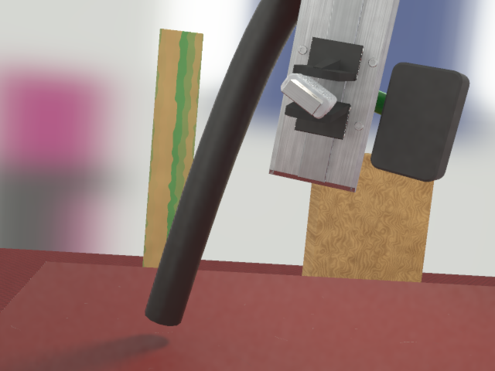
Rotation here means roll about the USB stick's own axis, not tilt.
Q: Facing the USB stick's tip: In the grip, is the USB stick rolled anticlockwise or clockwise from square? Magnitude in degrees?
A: clockwise, 26 degrees
